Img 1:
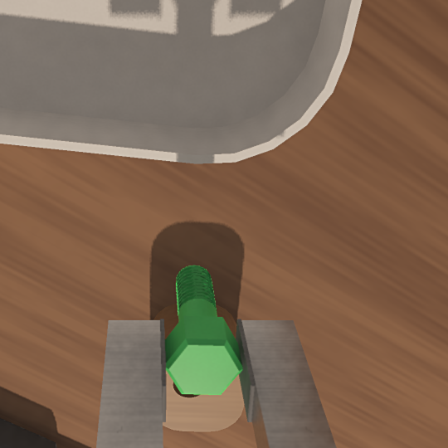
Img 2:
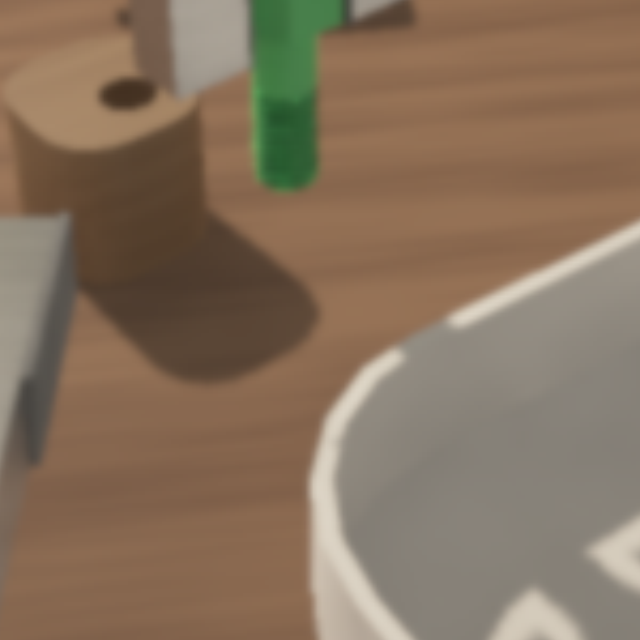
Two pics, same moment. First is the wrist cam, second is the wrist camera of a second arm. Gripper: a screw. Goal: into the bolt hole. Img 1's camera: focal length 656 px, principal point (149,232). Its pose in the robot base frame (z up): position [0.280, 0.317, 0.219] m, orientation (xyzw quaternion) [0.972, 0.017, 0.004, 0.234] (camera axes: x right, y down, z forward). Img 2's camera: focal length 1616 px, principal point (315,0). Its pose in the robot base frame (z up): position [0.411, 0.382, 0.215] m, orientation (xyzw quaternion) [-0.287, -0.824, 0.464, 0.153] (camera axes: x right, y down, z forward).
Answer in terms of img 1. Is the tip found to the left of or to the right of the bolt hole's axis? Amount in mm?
4.0 mm right

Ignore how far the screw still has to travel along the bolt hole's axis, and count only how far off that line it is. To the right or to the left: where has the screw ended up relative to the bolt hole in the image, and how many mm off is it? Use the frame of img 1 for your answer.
To the right, 4.0 mm

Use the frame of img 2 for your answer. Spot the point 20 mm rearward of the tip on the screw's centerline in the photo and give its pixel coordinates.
(284,64)

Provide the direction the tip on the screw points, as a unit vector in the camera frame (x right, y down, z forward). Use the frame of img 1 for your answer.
[0.00, -0.45, 0.89]

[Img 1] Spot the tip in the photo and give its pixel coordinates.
(193,279)

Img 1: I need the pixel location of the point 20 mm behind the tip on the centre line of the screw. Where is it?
(198,321)

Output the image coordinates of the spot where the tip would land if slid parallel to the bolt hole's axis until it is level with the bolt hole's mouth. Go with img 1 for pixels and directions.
(191,266)

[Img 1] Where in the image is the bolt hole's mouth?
(189,384)

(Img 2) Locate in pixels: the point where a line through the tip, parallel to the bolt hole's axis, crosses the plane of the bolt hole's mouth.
(288,212)

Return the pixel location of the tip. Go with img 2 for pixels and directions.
(287,173)

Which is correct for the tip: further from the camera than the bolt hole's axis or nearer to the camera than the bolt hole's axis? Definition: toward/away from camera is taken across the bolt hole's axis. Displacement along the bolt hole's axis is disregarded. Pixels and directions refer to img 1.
Nearer

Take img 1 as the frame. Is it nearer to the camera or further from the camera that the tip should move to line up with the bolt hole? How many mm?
42.9 mm further

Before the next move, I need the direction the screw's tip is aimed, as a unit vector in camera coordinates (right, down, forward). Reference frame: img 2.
[0.01, 0.85, 0.52]

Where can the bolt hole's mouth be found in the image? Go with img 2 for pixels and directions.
(128,93)

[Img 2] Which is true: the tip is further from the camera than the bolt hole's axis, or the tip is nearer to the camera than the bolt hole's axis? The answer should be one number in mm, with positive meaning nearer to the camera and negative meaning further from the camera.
+35.2
